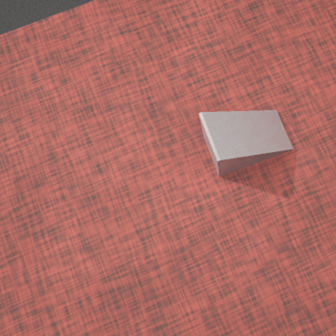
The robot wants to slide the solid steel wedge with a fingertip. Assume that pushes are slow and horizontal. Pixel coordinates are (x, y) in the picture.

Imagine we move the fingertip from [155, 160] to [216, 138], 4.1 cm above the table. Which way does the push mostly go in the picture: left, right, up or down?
right

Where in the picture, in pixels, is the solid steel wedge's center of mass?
[238, 141]

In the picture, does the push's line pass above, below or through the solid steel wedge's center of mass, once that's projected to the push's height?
Through it

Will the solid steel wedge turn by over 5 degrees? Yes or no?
No
